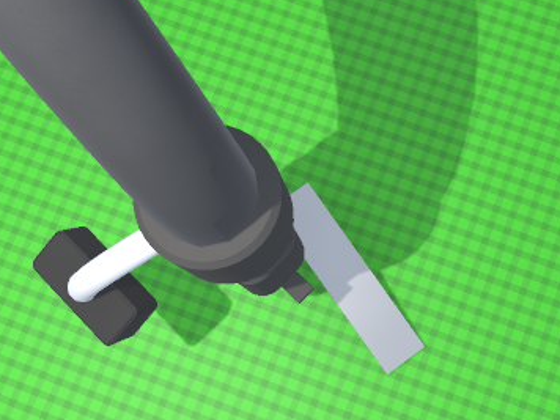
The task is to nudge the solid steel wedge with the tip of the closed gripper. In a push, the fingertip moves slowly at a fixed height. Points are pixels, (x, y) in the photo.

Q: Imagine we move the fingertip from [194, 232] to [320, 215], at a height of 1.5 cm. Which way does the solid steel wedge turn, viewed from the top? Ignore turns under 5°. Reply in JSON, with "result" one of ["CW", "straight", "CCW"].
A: {"result": "CW"}
